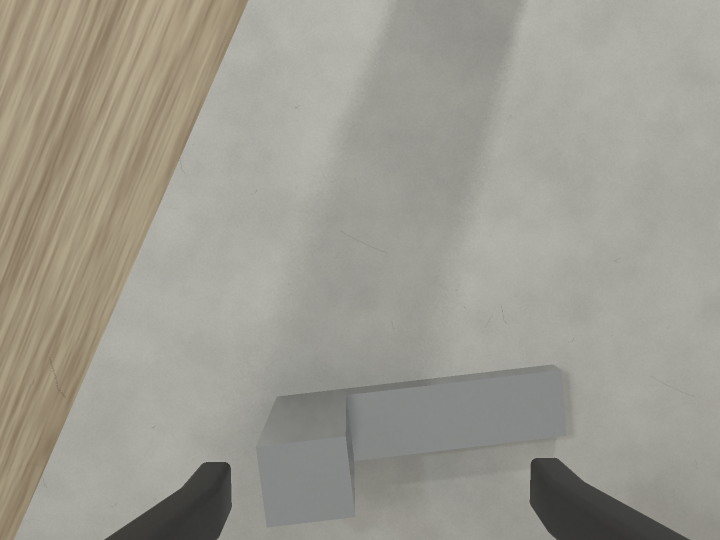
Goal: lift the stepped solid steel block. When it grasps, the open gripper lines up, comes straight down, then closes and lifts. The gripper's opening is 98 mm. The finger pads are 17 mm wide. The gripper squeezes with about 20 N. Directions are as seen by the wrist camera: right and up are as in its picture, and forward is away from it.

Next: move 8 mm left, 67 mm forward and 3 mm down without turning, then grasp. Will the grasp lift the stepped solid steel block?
Yes.
